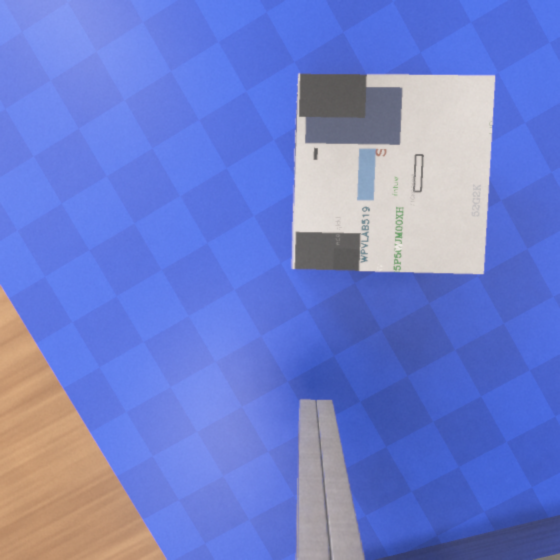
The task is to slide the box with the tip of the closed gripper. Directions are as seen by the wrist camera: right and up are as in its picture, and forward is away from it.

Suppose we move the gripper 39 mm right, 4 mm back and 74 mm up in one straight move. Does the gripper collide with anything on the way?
Yes.
